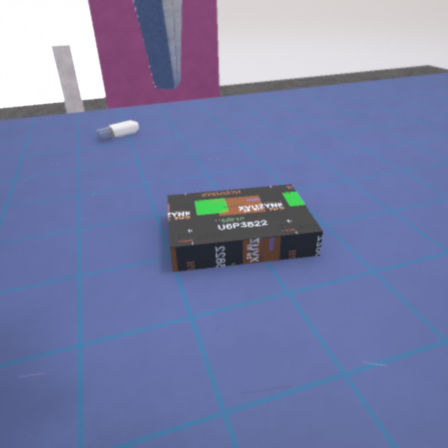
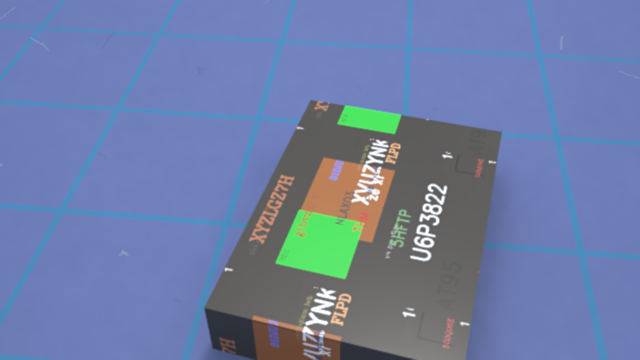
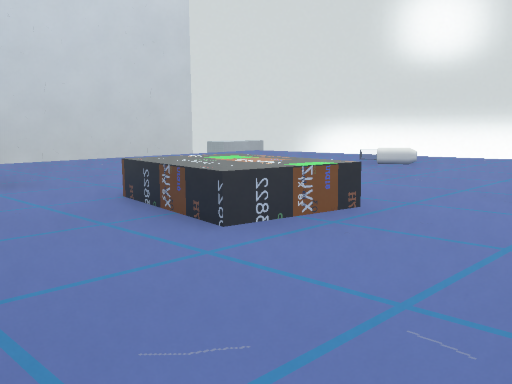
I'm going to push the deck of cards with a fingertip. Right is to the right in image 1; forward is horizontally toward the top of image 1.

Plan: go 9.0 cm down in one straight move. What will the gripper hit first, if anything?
Nothing
